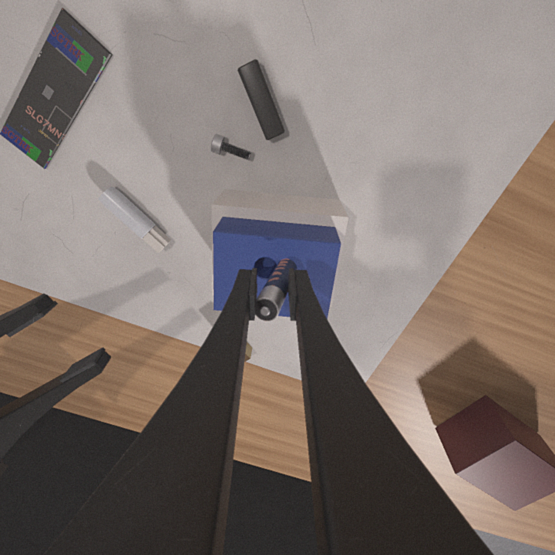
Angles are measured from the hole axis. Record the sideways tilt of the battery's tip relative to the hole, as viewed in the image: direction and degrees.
Right, 10°
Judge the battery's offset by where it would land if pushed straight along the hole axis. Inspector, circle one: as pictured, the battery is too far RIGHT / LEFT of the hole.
Right
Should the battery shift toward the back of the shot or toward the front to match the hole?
Toward the back
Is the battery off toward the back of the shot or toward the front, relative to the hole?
Toward the front
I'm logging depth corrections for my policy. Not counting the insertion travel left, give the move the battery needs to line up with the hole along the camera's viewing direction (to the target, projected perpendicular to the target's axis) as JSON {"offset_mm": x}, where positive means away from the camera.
{"offset_mm": 6}
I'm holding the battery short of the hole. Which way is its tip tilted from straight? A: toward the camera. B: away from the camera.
B
